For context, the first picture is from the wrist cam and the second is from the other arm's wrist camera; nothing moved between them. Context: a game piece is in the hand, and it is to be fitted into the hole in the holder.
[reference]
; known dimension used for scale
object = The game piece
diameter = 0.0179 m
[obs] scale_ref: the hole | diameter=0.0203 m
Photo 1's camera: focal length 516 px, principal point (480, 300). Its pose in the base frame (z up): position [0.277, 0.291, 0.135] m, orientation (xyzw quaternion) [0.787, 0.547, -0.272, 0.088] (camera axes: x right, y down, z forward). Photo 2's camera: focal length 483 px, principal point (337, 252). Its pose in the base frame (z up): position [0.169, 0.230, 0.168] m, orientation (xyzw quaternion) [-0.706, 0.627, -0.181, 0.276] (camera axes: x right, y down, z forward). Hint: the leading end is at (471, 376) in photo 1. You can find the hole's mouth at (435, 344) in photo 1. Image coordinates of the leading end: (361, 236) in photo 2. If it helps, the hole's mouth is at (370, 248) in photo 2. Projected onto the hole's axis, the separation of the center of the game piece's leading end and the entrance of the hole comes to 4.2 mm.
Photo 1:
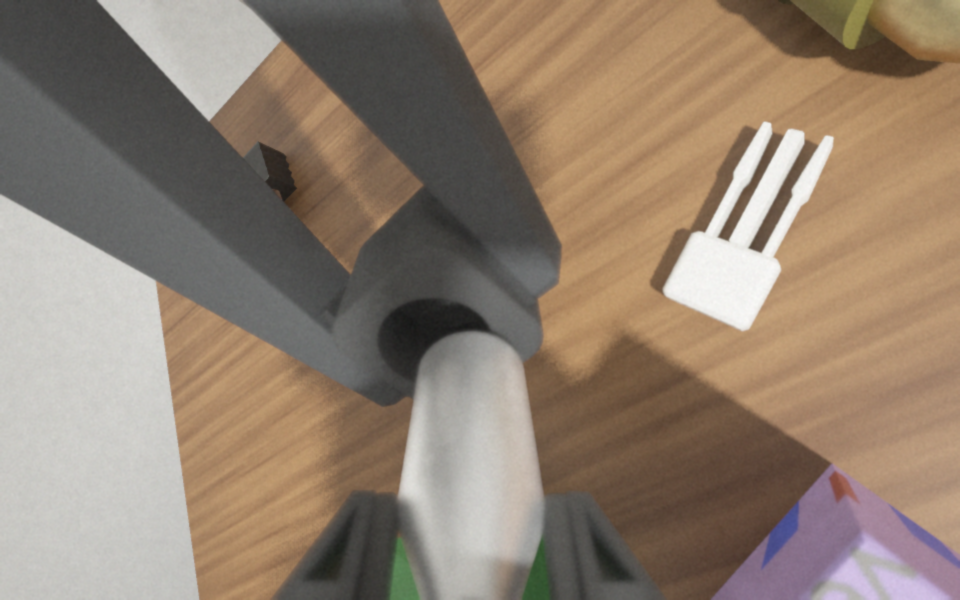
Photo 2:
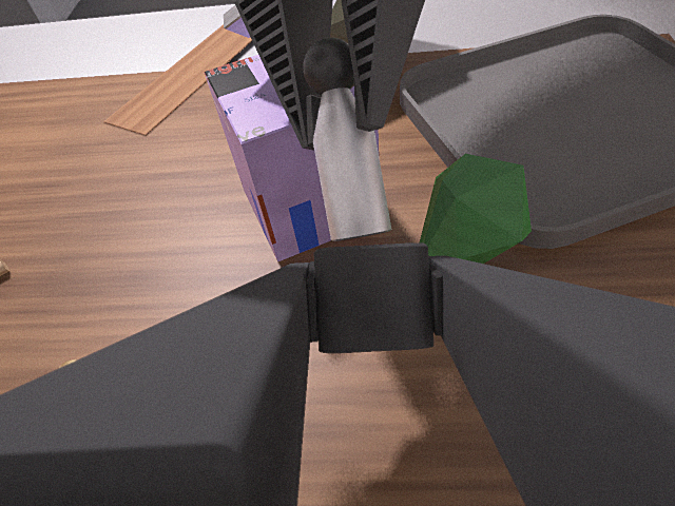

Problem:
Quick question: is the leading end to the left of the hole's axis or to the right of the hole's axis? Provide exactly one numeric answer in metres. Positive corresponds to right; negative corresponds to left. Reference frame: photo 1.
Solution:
+0.0064

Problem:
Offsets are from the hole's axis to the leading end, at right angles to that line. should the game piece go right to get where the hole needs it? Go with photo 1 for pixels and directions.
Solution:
no

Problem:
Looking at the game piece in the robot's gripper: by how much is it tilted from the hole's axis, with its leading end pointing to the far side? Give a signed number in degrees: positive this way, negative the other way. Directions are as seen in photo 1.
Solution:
+10

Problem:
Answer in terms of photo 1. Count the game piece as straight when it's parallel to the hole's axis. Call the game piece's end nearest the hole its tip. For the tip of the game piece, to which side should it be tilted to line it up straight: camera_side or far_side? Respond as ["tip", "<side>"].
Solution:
["tip", "camera_side"]

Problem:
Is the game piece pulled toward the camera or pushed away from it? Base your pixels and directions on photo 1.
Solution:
pushed
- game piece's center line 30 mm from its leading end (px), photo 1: (471, 522)
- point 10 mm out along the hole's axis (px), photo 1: (431, 387)
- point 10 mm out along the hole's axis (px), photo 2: (368, 212)
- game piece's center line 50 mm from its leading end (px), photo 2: (330, 63)
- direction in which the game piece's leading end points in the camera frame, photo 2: [0.18, 0.98, 0.06]
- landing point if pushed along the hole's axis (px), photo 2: (362, 250)
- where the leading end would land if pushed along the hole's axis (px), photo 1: (471, 358)

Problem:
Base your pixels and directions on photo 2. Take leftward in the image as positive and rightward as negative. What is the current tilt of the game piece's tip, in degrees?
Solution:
-7°

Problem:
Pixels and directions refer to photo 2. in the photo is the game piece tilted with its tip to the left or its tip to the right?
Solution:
right
